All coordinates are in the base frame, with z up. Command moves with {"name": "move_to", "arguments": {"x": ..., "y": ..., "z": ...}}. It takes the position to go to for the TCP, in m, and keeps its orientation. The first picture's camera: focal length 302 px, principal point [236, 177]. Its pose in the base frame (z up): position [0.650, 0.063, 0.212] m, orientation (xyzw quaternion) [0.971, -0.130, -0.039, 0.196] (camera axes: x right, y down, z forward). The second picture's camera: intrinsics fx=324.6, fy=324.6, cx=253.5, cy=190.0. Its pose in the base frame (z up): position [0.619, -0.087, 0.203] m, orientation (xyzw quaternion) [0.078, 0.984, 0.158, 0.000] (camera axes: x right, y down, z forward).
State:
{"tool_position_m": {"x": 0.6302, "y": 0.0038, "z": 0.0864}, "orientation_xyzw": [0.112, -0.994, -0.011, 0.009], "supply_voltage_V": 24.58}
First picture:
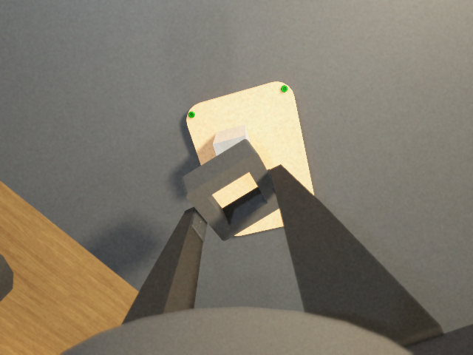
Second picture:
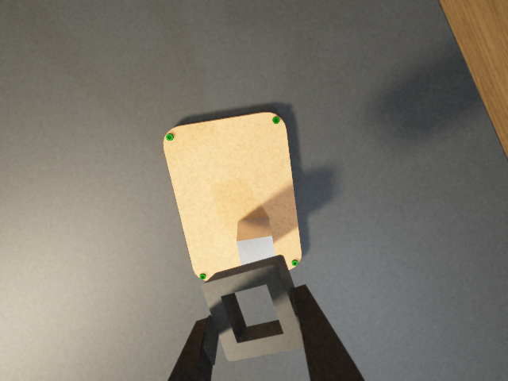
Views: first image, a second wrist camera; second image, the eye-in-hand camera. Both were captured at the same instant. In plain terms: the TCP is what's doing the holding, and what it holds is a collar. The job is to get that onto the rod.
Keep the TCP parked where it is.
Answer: {"name": "move_to", "arguments": {"x": 0.6302, "y": 0.0038, "z": 0.0864}}
